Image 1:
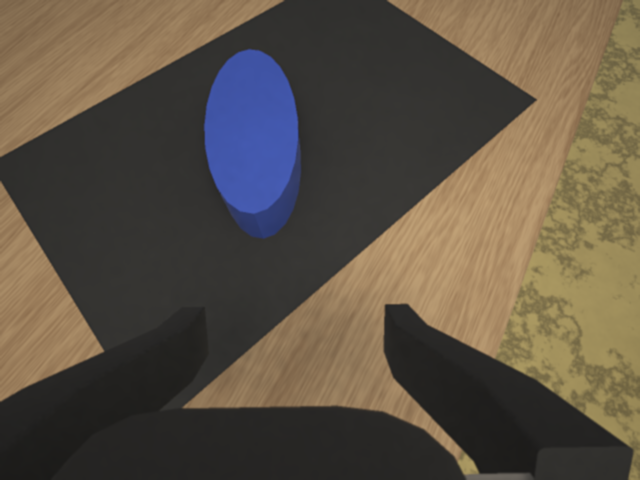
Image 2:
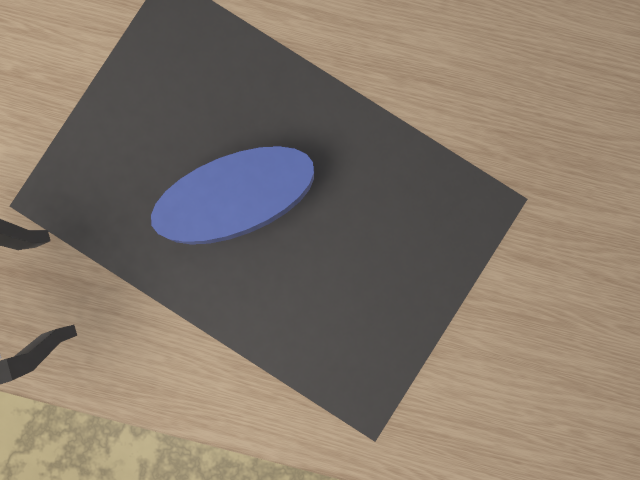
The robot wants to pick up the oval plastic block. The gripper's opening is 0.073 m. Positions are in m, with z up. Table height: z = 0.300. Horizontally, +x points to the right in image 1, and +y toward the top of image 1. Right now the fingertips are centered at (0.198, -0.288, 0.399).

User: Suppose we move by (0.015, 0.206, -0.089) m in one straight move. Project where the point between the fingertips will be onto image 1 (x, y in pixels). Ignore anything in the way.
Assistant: (325, 109)

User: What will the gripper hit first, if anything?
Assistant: The oval plastic block
